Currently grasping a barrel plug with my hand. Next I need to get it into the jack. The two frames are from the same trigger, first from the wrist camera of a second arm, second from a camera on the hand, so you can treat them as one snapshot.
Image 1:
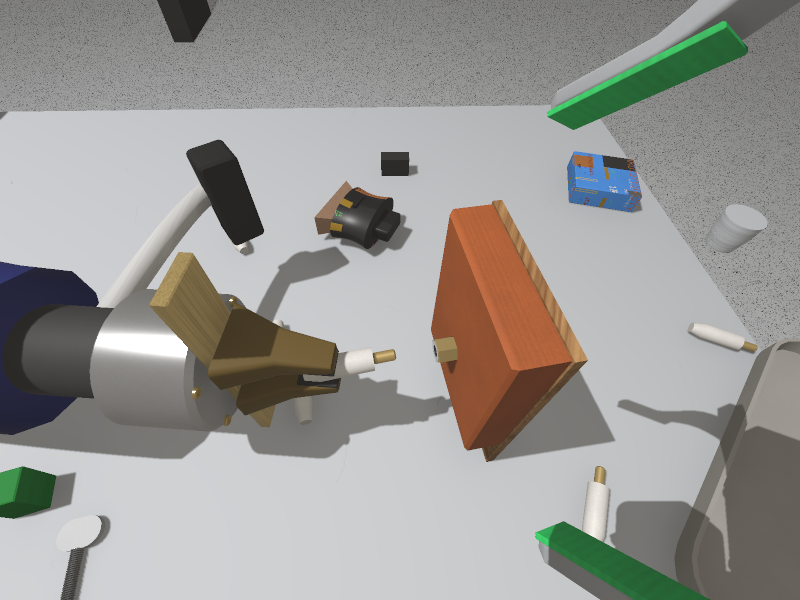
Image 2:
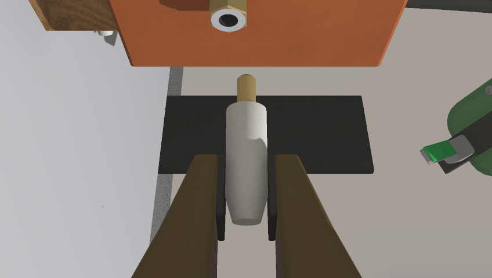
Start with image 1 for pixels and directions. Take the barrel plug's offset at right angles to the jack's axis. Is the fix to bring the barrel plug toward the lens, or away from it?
Away from the lens, 5.5 mm.
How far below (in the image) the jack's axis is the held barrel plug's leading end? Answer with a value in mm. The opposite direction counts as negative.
-1.7
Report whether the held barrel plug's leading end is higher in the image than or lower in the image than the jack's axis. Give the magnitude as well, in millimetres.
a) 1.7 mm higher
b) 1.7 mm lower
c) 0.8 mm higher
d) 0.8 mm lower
a
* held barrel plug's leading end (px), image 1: [395, 354]
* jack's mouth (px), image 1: [435, 351]
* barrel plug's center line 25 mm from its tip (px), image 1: [343, 364]
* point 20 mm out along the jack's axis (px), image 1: [395, 357]
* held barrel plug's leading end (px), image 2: [246, 77]
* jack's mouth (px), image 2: [228, 20]
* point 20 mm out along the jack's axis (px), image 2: [227, 74]
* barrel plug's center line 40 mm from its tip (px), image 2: [246, 209]
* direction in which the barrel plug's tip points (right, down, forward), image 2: [0.00, -0.91, 0.41]
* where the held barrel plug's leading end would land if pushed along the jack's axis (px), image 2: [246, 22]
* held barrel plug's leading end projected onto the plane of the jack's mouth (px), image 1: [436, 347]
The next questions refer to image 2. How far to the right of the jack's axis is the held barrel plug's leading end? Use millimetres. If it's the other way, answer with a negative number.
5.7
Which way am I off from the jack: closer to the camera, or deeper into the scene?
Deeper into the scene.
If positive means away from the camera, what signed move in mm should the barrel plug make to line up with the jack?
-0.8 mm
